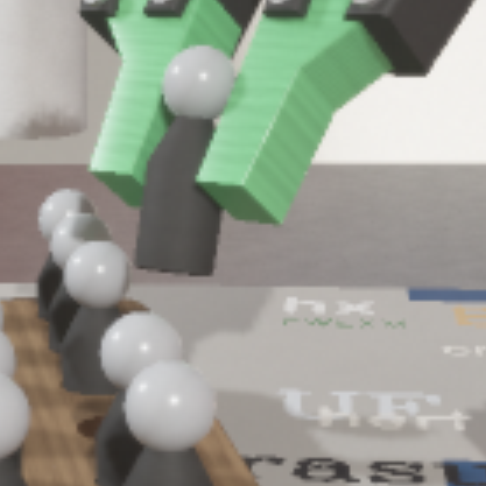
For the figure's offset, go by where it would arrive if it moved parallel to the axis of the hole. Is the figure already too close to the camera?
No
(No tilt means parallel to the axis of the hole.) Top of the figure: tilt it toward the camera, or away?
Toward
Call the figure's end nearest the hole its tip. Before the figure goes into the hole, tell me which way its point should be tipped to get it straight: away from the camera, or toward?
Away
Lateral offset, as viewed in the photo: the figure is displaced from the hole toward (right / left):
Right
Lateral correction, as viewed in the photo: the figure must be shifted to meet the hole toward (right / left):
Left
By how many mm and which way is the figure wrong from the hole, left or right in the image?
9.0 mm right
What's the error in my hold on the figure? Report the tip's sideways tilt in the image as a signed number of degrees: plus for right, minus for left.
-8°
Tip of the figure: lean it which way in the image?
Right
